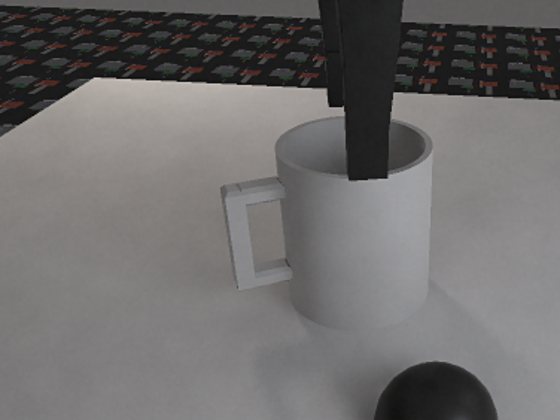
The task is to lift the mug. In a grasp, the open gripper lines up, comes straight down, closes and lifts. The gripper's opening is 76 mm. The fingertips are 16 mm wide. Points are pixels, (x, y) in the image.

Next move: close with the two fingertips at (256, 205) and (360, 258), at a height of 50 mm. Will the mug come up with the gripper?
Yes.
